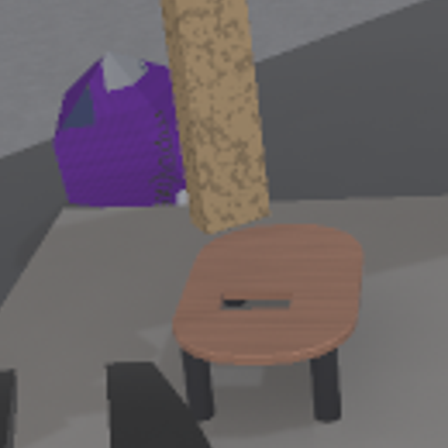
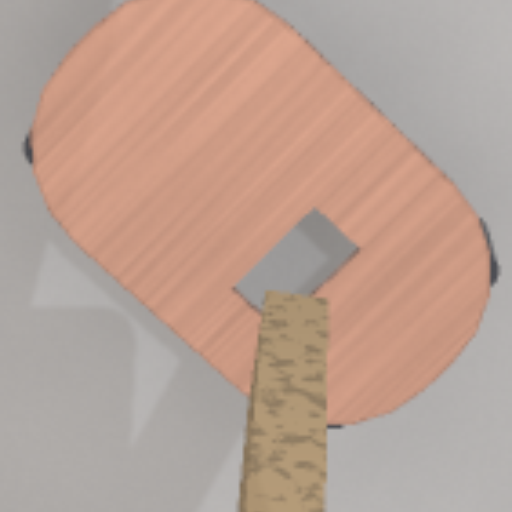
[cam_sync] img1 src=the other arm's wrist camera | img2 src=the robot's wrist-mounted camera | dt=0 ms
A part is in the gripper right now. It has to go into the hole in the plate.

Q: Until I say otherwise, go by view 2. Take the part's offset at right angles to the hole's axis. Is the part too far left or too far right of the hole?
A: left
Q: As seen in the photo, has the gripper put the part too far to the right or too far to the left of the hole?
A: It has put it too far to the left.
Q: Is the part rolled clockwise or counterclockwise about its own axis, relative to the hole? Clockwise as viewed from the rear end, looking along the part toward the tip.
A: counterclockwise
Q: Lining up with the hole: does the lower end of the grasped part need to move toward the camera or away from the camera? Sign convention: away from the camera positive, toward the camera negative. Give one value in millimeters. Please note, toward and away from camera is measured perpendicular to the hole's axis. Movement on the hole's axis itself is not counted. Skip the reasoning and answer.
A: -3.3
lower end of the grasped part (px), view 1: (230,220)
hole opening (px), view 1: (255,300)
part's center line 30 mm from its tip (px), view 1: (210,61)
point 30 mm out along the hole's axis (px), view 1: (241,152)
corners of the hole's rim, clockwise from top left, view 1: (223,291), (293,290), (289,308), (218,309)
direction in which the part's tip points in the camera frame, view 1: [0.16, 0.89, 0.42]
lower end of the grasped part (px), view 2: (288,350)
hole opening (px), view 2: (295,269)
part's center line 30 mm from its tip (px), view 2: (281,465)
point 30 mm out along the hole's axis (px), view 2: (295,362)
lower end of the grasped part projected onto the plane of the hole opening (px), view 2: (288,297)
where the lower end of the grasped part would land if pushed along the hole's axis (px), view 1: (239,304)
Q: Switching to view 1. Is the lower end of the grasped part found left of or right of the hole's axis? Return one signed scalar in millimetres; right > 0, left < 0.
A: -3.2
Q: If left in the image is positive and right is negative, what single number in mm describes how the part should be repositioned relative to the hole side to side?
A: -3.2 mm
